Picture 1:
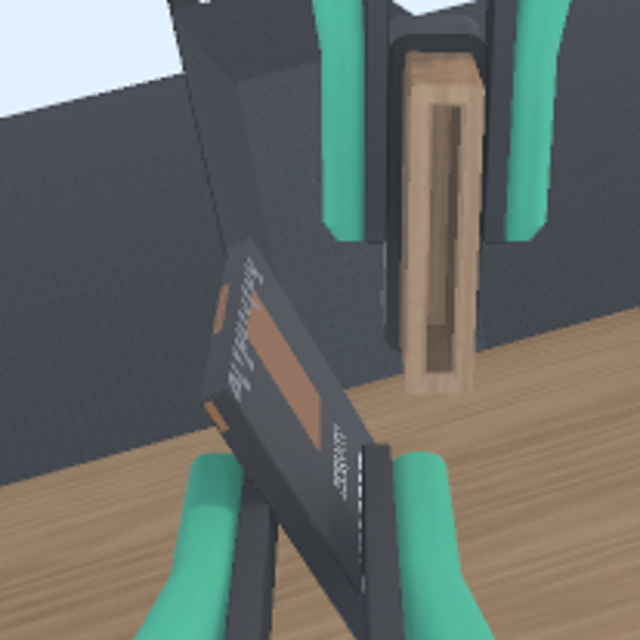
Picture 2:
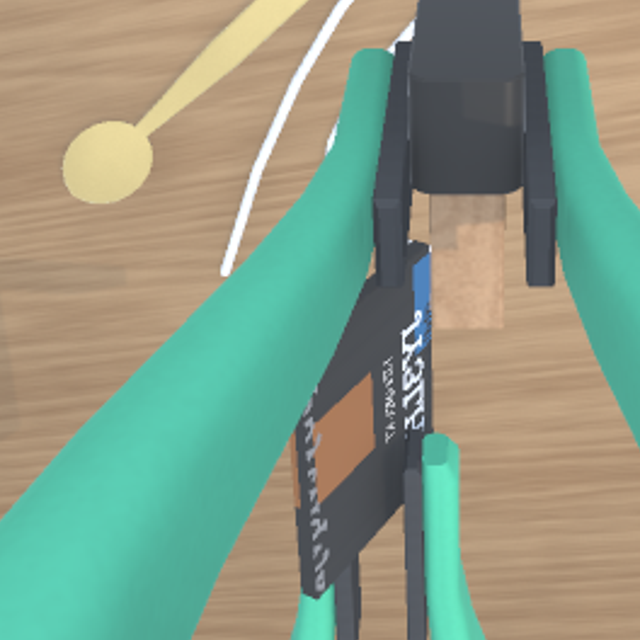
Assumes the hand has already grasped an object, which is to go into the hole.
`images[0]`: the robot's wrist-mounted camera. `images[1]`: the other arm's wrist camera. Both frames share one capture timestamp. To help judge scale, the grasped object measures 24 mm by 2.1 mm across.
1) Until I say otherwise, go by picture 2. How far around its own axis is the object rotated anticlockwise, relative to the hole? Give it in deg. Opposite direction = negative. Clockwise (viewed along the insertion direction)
+29
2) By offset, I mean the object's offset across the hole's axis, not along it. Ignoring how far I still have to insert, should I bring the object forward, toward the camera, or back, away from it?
I should bring it forward.
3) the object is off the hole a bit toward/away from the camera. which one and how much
away, 8 mm
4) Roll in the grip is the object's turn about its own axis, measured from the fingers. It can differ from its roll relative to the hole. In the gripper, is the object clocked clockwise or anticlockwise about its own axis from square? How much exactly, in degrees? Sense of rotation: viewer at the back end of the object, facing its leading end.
anticlockwise, 29°
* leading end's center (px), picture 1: [312, 361]
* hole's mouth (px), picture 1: [443, 246]
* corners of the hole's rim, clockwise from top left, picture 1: [432, 108], [461, 108], [452, 374], [426, 374]
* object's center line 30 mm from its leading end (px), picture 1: [306, 525]
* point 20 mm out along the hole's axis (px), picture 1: [458, 327]
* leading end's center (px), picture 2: [360, 291]
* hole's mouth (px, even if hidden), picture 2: [469, 245]
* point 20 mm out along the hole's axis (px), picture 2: [470, 413]
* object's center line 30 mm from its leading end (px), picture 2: [371, 514]
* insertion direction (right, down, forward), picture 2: [0.00, -0.91, -0.41]
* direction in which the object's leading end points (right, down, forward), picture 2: [0.00, -0.91, -0.41]
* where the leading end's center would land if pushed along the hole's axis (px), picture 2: [357, 210]
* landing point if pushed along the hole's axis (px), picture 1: [314, 321]
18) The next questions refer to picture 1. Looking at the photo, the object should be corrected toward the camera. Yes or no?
Yes
